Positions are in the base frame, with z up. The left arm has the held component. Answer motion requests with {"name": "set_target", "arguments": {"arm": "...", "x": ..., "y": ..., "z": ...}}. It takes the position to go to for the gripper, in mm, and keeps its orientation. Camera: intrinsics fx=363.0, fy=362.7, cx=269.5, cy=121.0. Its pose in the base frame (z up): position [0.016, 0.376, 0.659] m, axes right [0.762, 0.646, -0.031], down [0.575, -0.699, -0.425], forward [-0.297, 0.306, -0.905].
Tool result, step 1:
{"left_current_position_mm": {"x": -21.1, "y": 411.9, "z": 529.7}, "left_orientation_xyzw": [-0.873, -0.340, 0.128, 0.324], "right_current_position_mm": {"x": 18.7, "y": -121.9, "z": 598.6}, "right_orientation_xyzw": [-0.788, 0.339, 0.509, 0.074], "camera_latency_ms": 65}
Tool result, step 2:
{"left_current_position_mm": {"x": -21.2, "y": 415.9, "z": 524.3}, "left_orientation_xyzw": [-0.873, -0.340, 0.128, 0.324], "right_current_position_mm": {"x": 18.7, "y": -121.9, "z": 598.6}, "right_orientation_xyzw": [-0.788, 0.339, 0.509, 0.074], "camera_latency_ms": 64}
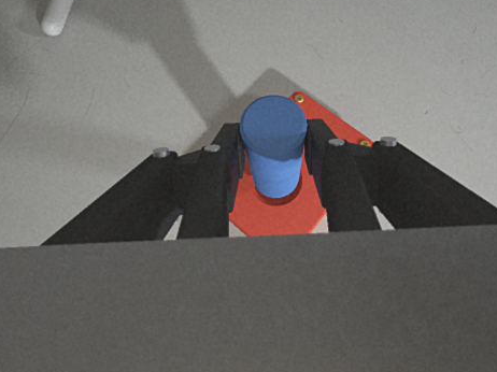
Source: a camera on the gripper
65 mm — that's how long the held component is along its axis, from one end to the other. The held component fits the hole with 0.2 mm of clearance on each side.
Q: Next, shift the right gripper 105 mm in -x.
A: {"name": "set_target", "arguments": {"arm": "right", "x": -86.3, "y": -121.9, "z": 598.6}}
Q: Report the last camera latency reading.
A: 64 ms
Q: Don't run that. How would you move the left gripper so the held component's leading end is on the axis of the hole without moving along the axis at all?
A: {"name": "set_target", "arguments": {"arm": "left", "x": -21.2, "y": 415.9, "z": 524.3}}
